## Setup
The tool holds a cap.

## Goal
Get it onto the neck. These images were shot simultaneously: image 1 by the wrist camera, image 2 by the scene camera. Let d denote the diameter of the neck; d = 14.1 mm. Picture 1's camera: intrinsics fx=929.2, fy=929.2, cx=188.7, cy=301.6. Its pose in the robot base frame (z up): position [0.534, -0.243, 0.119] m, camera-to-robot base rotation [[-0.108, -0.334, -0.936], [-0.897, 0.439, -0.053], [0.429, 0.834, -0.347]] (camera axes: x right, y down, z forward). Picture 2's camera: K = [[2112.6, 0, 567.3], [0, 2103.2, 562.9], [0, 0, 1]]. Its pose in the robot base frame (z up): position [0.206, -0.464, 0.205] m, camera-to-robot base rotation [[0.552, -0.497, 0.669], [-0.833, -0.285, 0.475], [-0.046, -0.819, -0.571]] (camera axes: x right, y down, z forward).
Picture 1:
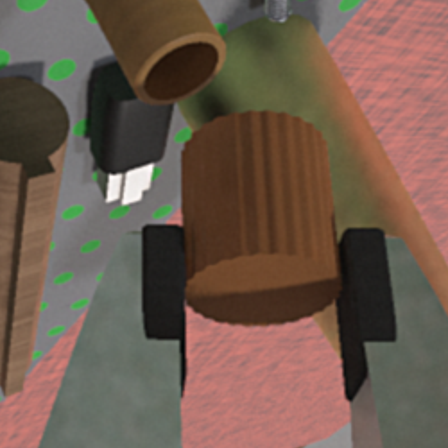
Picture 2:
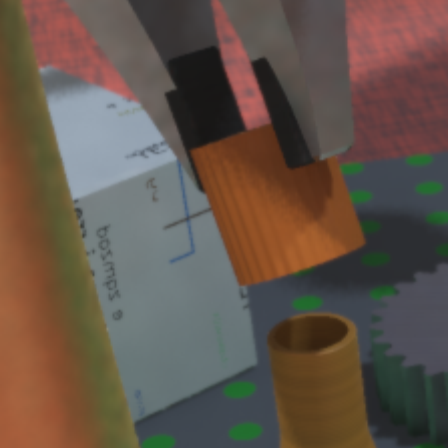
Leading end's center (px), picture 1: (253, 156)
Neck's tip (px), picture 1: (181, 72)
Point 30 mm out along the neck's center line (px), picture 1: (281, 248)
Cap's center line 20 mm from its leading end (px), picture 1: (261, 285)
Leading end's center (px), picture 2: (302, 264)
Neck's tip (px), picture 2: (311, 332)
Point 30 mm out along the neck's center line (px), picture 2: (288, 155)
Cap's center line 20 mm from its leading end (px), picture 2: (257, 136)
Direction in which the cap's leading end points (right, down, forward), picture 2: [0.31, 0.92, 0.25]
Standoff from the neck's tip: 14.6 mm
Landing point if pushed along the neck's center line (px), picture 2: (313, 348)
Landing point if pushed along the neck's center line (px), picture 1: (207, 76)
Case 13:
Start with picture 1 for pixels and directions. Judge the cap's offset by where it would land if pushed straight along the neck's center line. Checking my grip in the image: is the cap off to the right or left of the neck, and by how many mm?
Right, 2.8 mm
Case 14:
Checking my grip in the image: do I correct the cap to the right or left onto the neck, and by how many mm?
Left, 2.8 mm
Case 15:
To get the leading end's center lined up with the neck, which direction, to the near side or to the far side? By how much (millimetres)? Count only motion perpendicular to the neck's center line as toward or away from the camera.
Near side, 4.5 mm
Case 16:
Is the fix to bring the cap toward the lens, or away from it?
Toward the lens, 4.5 mm.
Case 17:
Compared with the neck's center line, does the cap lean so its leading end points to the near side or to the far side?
Far side
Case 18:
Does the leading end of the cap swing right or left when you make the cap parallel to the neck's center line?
Left
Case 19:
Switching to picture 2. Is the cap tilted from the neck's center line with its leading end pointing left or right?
Right
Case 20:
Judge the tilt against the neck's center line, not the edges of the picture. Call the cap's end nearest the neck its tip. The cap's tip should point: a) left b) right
a
